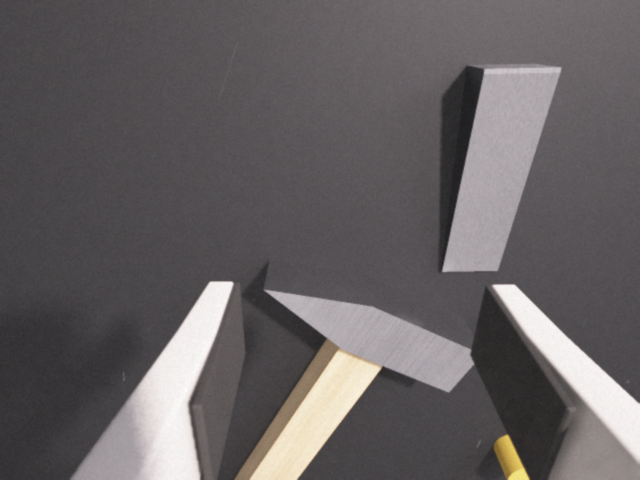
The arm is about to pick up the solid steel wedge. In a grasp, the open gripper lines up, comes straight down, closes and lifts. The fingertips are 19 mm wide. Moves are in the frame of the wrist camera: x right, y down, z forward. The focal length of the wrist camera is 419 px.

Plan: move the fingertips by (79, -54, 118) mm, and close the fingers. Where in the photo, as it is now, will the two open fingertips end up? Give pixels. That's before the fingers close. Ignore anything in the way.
(444, 165) and (546, 167)

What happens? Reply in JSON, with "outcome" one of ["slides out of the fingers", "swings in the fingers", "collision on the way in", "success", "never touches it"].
{"outcome": "success"}
